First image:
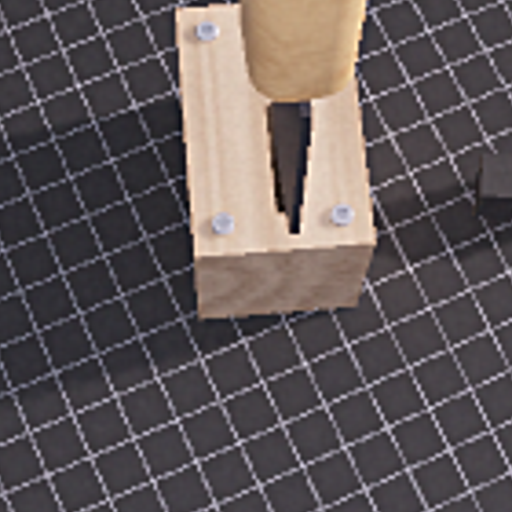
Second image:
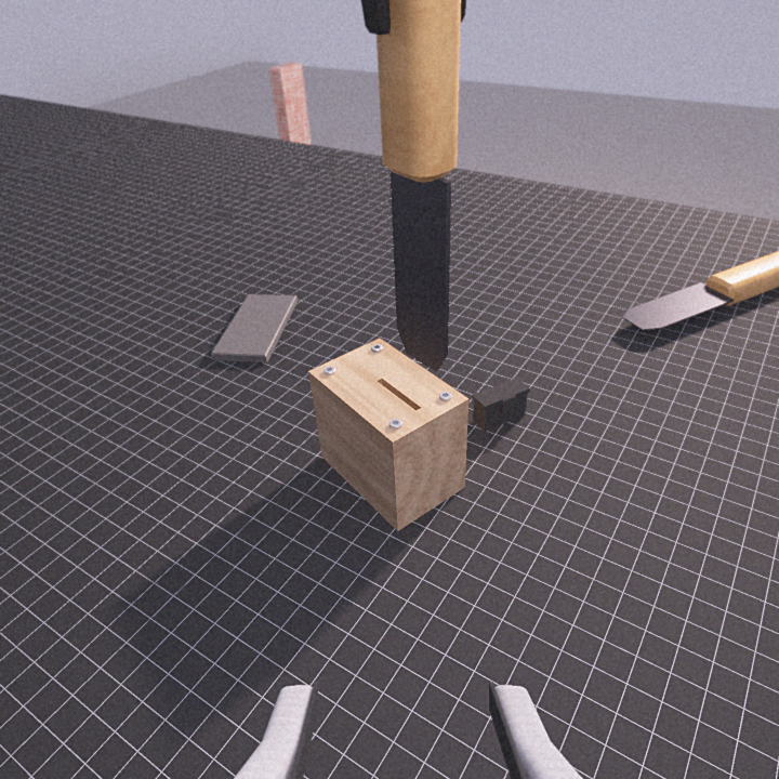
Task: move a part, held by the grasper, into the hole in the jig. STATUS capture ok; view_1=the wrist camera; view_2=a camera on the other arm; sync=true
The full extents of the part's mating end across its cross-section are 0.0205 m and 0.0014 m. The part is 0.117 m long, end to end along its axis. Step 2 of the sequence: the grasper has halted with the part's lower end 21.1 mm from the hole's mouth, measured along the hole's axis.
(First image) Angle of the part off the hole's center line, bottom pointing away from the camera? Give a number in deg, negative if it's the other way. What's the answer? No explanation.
1
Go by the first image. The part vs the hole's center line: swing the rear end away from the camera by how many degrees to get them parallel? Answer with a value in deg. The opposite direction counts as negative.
1
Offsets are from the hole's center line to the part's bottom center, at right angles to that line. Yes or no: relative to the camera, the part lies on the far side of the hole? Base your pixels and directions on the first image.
No
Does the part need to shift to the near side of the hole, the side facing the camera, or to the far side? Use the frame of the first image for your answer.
far
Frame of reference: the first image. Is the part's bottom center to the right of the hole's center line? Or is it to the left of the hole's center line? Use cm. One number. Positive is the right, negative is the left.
0.17
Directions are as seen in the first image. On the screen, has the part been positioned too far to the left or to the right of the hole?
It has been positioned too far to the right.
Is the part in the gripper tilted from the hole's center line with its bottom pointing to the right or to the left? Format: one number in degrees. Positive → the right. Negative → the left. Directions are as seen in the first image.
1
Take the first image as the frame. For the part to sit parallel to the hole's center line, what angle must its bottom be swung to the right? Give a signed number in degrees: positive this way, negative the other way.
-1
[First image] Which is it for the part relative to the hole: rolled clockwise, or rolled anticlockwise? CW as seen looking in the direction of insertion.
Anticlockwise
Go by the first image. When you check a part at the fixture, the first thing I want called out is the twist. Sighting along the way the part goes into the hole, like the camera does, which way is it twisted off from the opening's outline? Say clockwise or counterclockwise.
counterclockwise
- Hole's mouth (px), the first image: (277, 157)
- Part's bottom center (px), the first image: (284, 189)
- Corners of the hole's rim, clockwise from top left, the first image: (264, 103), (278, 102), (289, 212), (275, 213)
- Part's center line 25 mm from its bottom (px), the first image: (288, 135)
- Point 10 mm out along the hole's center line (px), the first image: (278, 137)
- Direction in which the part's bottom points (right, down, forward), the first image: [-0.03, 0.35, 0.94]
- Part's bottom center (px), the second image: (421, 362)
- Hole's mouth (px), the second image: (398, 393)
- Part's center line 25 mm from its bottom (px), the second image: (420, 290)
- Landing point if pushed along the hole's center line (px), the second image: (422, 414)
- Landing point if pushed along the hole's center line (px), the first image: (279, 229)
